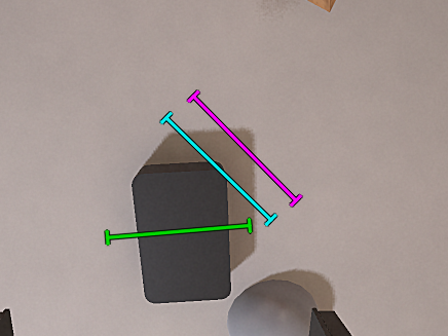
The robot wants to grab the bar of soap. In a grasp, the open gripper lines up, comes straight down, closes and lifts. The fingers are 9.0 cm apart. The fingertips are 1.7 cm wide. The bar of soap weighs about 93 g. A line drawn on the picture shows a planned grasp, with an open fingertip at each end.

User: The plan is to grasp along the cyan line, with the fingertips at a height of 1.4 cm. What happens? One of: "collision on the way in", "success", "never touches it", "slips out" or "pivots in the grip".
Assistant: slips out
